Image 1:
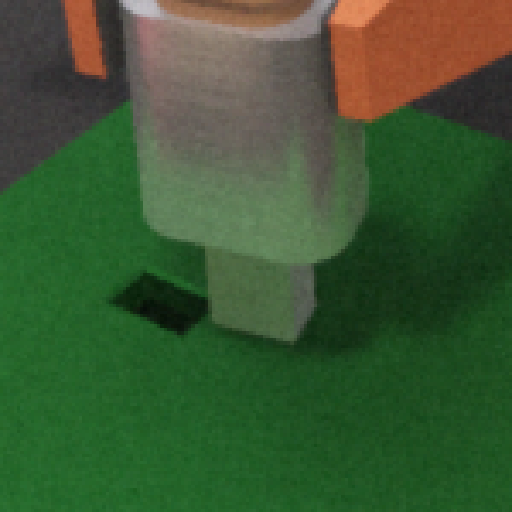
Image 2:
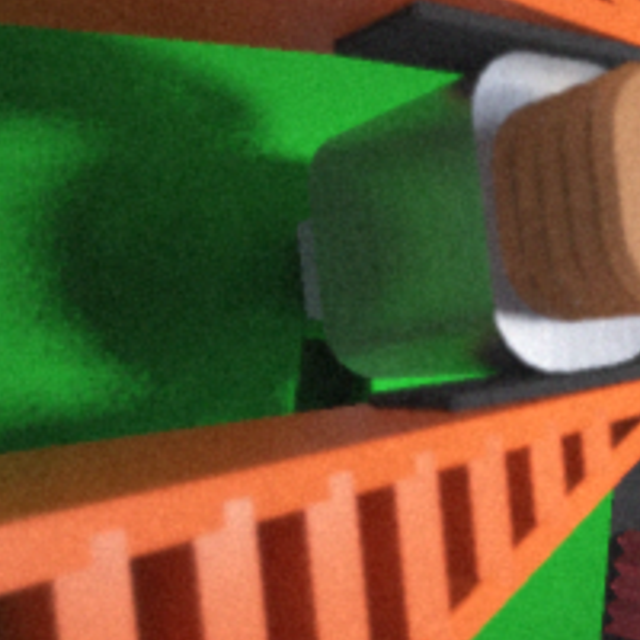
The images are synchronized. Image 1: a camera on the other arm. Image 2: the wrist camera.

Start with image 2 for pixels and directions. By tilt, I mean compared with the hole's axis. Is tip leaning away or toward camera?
toward
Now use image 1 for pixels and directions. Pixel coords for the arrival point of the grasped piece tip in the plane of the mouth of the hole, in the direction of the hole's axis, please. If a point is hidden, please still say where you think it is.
(264, 325)
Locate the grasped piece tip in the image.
(263, 316)
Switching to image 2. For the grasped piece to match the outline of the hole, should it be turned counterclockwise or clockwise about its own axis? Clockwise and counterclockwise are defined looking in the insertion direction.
Clockwise
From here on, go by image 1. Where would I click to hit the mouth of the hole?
(163, 299)
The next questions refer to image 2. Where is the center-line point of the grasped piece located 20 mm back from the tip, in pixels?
(425, 248)
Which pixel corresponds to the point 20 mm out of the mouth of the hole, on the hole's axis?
(420, 389)
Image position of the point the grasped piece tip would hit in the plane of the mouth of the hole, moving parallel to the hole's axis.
(325, 271)
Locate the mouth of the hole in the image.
(334, 390)
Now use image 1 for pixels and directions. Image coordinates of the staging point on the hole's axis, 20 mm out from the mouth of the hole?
(149, 150)
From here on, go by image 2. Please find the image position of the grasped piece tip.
(330, 270)
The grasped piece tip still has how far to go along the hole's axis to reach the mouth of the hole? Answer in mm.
1 mm
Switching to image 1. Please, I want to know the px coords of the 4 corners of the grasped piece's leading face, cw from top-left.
(235, 291), (312, 309), (293, 343), (214, 323)
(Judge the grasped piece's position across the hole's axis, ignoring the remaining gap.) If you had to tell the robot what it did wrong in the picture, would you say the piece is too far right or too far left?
I'd say it's too far right.
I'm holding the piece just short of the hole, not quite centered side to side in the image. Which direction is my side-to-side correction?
Leftward.
